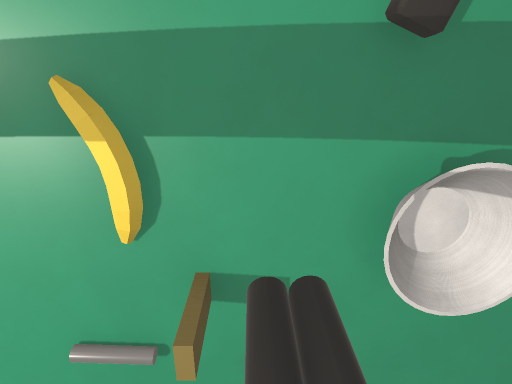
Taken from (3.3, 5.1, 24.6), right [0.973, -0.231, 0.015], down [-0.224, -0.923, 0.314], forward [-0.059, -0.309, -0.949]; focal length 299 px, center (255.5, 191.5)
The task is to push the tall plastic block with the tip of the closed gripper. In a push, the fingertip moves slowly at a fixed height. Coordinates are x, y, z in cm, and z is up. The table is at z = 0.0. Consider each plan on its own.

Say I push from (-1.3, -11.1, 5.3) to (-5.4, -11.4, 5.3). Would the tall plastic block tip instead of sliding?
Yes

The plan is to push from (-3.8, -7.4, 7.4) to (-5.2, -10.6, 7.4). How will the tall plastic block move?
It starts to tip over.
